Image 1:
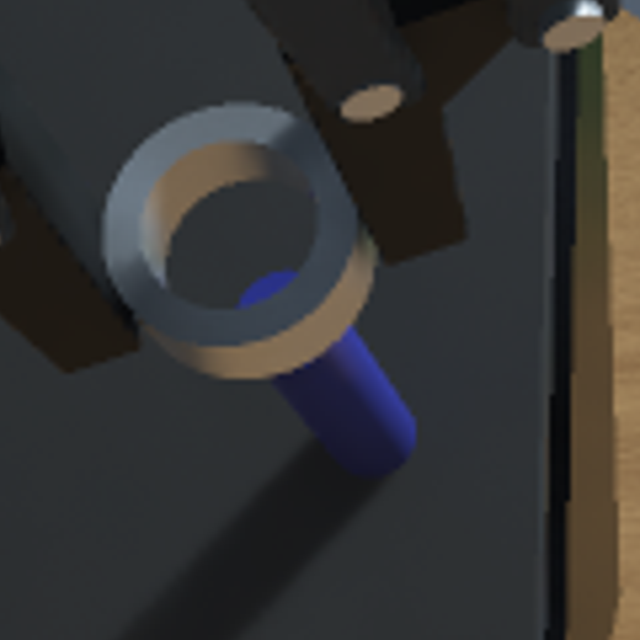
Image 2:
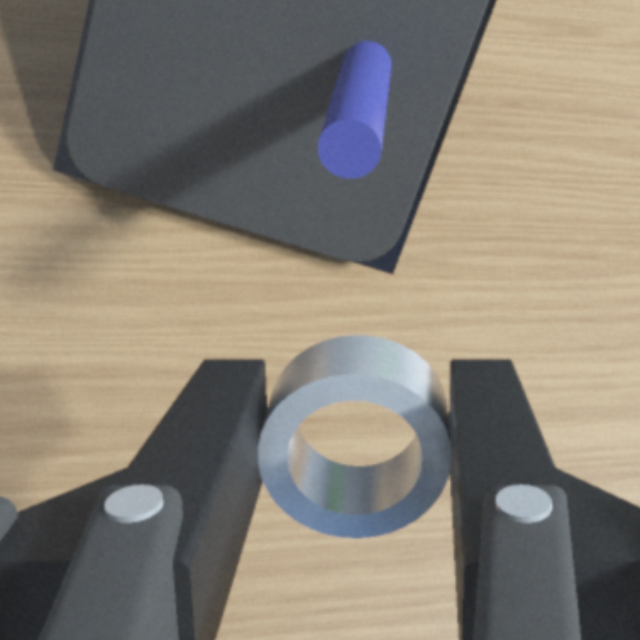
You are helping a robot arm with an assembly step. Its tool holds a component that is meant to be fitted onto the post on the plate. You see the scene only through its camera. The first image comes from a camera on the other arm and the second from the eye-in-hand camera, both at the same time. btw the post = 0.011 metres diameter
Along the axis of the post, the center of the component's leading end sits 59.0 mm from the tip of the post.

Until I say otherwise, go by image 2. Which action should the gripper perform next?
Tilt the component's rear end 3° further from the camera, pivoting on its leading end. Shift the component 6.9 mm to the left and 11.7 mm nearer to the camera. Then slide it straight on.

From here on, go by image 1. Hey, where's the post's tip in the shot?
(285, 319)

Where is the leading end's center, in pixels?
(250, 260)

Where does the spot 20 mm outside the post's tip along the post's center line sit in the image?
(247, 269)

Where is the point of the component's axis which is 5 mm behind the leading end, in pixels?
(238, 241)

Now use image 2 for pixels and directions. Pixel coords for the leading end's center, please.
(358, 413)

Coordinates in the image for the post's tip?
(349, 149)

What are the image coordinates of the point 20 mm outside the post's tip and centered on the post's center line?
(340, 193)

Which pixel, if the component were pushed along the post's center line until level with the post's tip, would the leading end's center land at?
(379, 215)

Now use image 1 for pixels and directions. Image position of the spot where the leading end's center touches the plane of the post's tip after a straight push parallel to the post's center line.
(363, 413)
